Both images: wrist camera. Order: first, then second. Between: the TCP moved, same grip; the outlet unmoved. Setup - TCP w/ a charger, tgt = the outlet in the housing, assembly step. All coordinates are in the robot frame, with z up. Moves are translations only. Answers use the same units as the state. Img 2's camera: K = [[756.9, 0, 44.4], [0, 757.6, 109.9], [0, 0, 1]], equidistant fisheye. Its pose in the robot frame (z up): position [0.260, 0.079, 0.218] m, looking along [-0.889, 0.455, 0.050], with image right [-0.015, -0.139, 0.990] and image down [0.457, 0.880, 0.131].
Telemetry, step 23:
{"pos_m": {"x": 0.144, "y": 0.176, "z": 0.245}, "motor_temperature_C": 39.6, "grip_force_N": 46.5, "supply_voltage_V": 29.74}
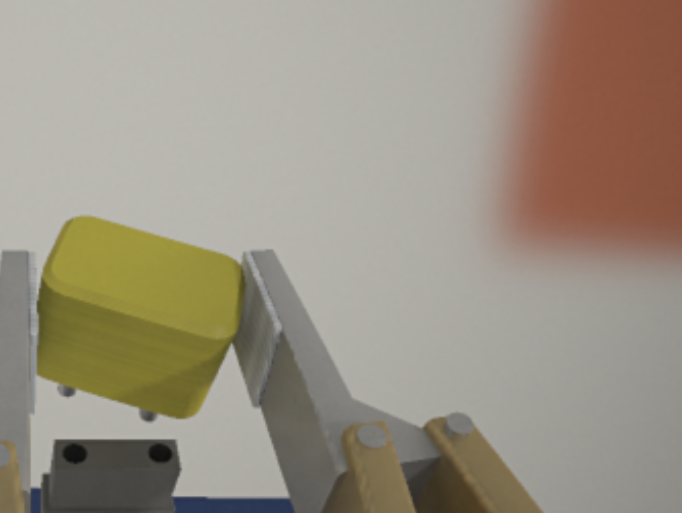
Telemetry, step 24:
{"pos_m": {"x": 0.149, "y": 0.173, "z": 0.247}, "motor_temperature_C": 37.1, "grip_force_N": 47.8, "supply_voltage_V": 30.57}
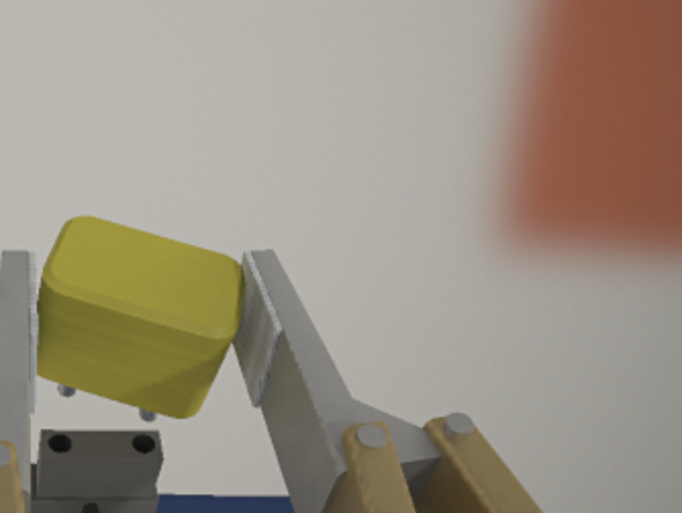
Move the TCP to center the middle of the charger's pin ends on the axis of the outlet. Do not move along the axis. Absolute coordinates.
{"x": 0.154, "y": 0.173, "z": 0.247}
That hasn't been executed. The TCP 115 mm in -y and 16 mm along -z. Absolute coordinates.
{"x": 0.149, "y": 0.058, "z": 0.231}
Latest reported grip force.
47.8 N
